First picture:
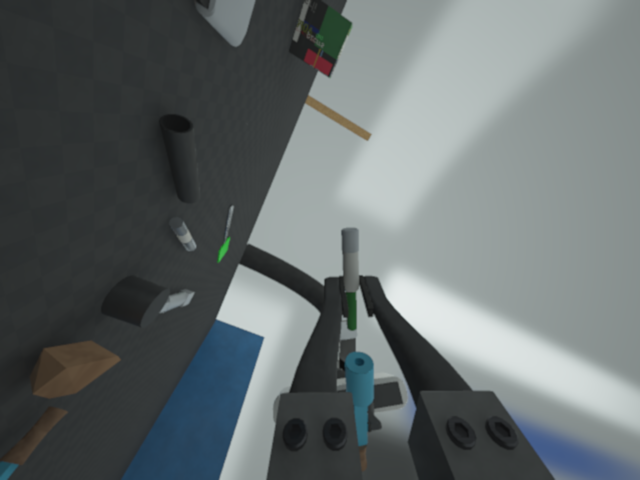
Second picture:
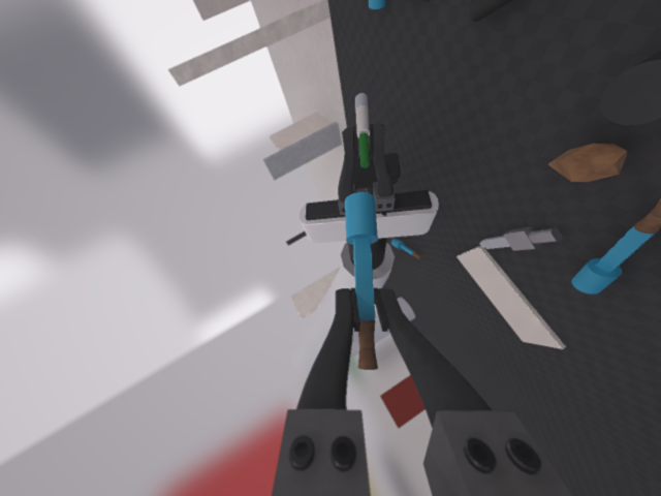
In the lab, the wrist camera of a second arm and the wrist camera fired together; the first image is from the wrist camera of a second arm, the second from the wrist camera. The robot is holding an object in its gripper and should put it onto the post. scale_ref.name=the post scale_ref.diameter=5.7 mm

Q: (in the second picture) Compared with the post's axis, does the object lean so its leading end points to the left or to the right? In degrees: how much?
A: 0 degrees
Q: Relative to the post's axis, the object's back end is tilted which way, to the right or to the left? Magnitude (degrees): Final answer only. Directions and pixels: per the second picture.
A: 0 degrees
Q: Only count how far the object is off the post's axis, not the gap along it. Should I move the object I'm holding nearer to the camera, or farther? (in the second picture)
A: I should move it farther.
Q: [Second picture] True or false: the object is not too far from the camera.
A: True
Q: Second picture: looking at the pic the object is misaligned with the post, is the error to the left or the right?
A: to the left
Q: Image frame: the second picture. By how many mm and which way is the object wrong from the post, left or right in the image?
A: 4.4 mm left
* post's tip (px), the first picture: (351, 328)
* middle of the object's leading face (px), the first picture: (359, 361)
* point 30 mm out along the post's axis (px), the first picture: (352, 372)
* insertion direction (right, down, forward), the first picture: [-0.06, -0.97, -0.25]
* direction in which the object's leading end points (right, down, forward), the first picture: [-0.06, -0.97, -0.25]
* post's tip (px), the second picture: (365, 165)
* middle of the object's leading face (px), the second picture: (359, 200)
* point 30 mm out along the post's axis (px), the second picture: (368, 209)
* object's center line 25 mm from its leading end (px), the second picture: (361, 241)
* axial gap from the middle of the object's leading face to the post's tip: 25.9 mm
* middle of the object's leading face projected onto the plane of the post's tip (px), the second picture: (358, 162)
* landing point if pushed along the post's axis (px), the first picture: (358, 324)
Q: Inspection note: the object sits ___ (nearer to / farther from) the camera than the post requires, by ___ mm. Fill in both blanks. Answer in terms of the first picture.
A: Farther from, 4.2 mm
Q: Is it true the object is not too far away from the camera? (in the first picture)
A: No
